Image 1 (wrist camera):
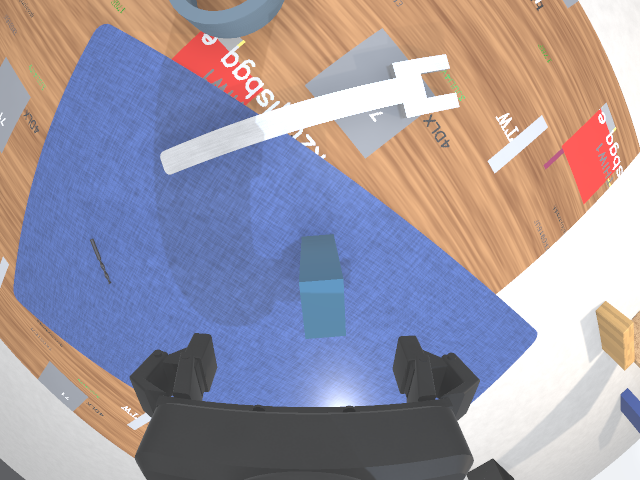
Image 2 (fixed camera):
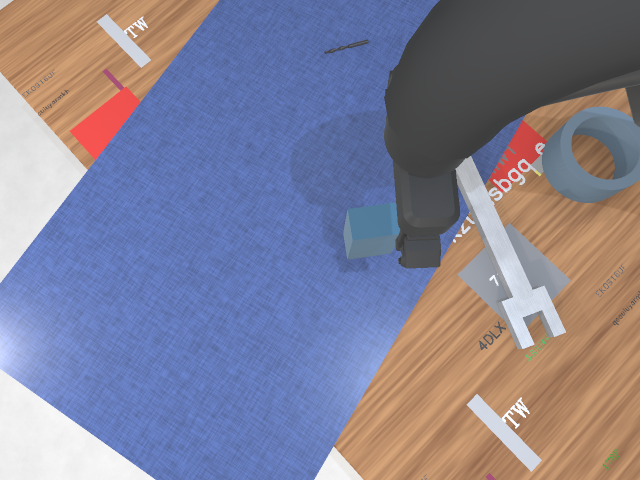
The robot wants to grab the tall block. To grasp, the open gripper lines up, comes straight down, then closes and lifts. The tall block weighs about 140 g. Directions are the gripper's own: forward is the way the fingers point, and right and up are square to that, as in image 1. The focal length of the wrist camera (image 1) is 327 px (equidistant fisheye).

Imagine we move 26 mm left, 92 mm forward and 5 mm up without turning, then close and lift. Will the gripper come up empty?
Yes

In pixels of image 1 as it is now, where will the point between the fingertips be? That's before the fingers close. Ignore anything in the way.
(272, 272)
